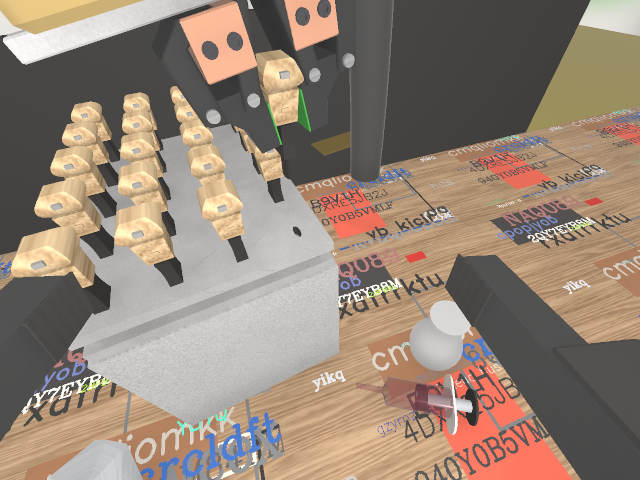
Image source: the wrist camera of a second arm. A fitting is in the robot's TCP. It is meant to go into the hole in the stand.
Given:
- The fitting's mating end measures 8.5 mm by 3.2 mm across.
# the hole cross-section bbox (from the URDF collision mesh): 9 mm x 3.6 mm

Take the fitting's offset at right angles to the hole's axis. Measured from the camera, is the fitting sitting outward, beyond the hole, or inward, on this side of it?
Outward

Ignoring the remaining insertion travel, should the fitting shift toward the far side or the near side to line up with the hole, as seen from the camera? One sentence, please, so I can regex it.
It should shift toward the near side.

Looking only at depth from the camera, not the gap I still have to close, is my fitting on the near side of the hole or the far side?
It's on the far side.

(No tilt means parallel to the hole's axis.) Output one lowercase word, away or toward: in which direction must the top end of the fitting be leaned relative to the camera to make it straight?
away

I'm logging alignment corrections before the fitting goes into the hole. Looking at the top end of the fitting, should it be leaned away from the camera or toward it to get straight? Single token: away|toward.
away

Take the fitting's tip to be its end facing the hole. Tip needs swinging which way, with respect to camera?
Toward the camera.

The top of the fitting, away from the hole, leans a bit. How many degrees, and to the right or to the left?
2° to the right

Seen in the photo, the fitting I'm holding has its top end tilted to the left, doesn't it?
No
